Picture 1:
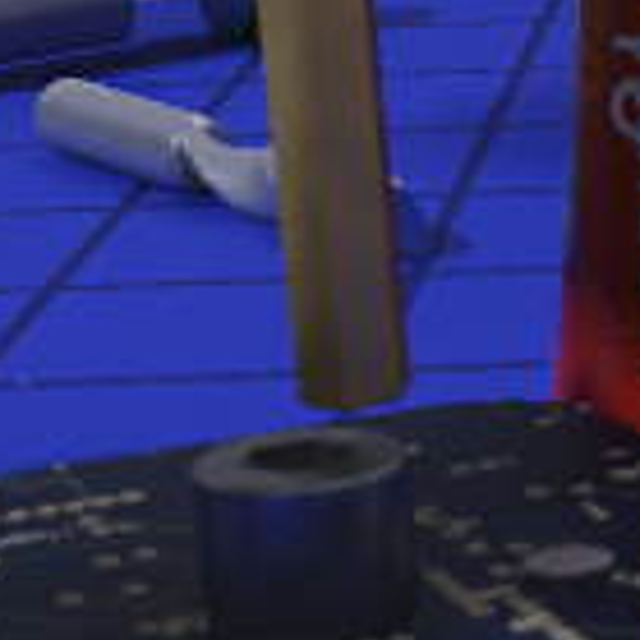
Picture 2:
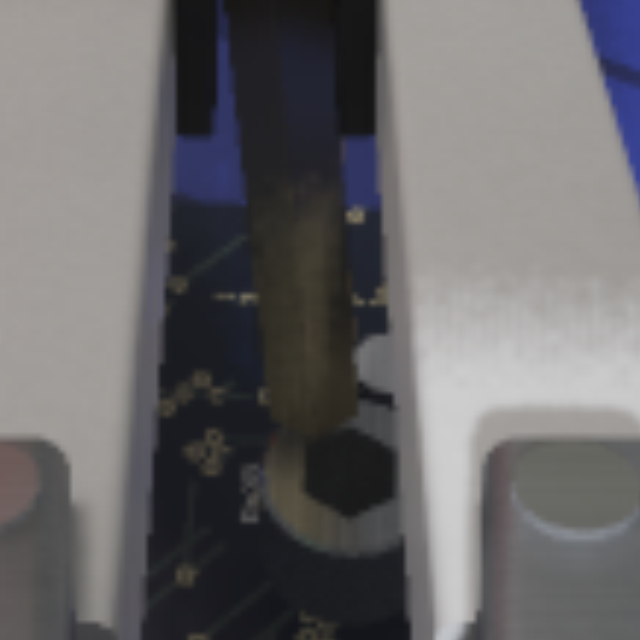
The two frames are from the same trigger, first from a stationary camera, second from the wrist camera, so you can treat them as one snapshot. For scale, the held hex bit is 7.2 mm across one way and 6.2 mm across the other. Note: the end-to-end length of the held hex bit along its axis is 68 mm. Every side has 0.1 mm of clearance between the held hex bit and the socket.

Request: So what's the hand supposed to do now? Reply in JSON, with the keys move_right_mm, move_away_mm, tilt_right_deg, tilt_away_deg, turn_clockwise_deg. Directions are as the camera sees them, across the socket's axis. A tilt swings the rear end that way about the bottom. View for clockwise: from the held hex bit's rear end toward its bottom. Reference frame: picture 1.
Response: {"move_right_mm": -3.5, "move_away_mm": -3.9, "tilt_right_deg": 1, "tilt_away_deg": -3, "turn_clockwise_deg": 3}
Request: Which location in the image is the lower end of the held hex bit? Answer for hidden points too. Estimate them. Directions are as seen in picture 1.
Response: (356, 399)
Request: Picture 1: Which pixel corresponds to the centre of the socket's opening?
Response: (299, 455)
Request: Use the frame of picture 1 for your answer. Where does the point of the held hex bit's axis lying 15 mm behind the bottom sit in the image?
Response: (331, 149)
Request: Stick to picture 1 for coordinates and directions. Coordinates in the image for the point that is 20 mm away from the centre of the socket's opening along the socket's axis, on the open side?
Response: (271, 118)
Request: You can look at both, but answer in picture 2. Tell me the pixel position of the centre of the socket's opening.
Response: (350, 472)
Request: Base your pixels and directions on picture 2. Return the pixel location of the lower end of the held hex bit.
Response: (314, 398)
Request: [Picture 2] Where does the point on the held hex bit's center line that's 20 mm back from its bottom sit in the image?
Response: (298, 219)
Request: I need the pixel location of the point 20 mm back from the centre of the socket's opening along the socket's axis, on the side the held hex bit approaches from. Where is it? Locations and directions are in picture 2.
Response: (357, 297)
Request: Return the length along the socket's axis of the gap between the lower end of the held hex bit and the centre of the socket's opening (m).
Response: 0.002
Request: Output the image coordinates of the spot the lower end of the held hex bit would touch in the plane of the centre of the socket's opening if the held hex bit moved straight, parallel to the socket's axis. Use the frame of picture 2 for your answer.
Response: (313, 415)
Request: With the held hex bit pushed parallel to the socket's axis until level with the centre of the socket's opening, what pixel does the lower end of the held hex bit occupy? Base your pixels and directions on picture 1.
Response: (358, 432)
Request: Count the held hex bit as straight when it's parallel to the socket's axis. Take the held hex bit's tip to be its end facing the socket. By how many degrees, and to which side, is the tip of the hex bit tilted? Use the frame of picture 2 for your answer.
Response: 4° to the right
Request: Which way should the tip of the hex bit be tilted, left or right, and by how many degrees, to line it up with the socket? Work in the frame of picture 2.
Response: Left, 4 degrees
